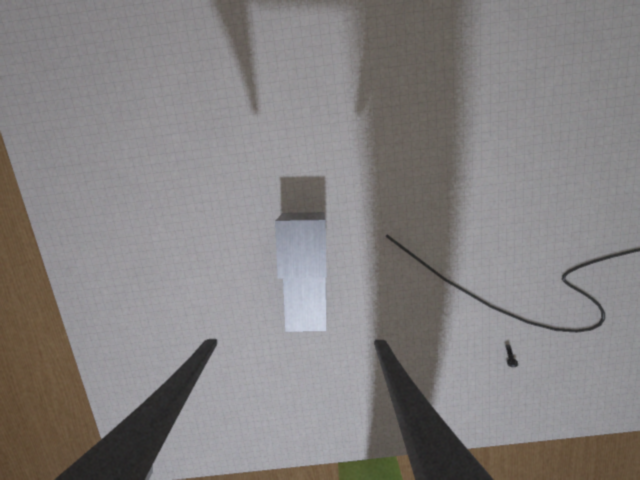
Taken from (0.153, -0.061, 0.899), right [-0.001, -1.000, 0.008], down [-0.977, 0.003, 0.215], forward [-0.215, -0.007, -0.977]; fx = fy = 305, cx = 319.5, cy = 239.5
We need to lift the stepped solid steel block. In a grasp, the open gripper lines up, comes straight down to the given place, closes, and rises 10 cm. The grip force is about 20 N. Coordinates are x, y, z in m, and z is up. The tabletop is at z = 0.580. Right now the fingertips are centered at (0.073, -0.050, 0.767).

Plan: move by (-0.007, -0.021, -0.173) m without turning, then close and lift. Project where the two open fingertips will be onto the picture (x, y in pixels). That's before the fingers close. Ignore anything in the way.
(291, 257) and (363, 257)

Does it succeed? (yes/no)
no

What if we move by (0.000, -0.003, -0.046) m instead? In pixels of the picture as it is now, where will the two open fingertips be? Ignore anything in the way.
(245, 302) and (365, 302)

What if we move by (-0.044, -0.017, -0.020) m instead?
(263, 391) and (394, 391)
